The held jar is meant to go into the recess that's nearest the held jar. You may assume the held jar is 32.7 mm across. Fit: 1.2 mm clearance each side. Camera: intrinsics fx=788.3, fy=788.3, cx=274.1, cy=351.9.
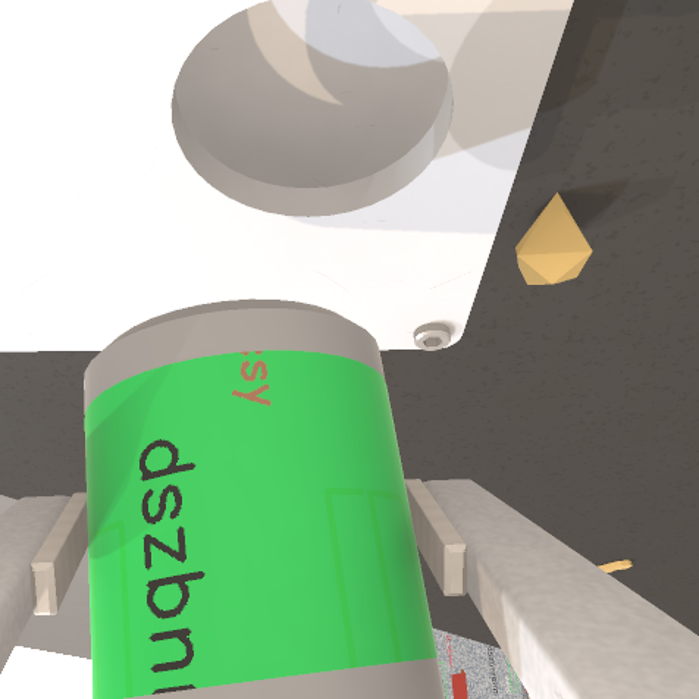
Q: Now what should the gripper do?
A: Swing the held jar's tail end 7.3° left and 9.5° to the near side, pivoting on its leading end. Shift the held jar 9.2 mm right and 7.6 mm to the near side. Then guide it straight in.
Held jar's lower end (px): x=232, y=358
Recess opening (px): x=311, y=121
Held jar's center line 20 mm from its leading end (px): x=251, y=536
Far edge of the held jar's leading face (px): x=234, y=400
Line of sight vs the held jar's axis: 67.3°

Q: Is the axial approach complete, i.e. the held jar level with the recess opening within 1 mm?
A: No
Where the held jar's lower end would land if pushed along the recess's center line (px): x=239, y=165
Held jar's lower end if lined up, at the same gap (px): x=317, y=320
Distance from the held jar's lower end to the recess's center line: 11.9 mm
